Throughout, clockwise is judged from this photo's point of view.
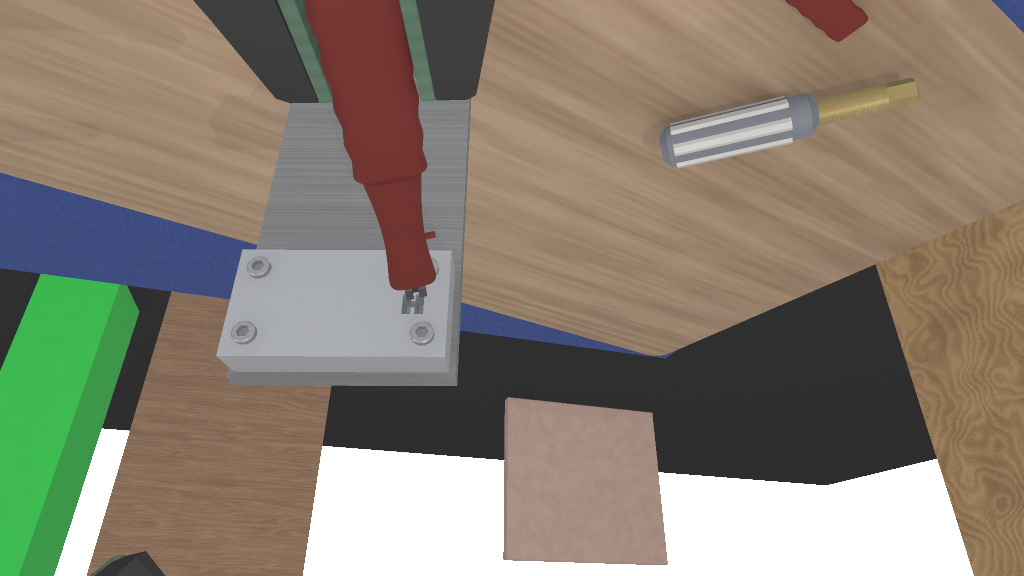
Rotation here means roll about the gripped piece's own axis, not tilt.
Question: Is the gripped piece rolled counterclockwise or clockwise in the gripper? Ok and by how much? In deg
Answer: counterclockwise, 16°
